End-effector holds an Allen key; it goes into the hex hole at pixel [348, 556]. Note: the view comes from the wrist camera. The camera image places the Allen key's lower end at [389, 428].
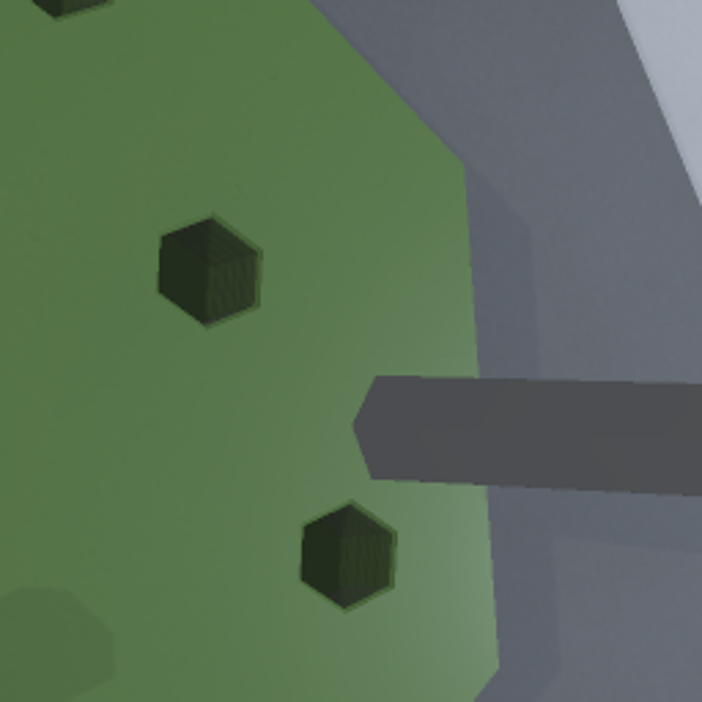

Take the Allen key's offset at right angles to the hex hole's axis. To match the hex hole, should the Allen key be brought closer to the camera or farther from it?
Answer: Farther

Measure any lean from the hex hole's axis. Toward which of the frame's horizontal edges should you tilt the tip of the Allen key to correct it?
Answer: Toward the bottom edge

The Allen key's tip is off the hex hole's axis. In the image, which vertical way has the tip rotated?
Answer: Up

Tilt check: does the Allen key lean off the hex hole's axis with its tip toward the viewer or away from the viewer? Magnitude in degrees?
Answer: toward, 22 degrees

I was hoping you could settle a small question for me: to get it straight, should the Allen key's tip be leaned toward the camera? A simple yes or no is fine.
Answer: No

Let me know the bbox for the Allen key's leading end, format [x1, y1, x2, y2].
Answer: [354, 383, 423, 473]

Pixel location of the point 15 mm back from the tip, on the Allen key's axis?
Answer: [545, 434]

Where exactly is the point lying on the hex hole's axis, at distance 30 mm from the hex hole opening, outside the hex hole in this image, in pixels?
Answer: [501, 546]

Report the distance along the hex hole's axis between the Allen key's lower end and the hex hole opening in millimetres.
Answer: 33.0 mm

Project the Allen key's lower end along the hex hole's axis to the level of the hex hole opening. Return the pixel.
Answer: [229, 455]
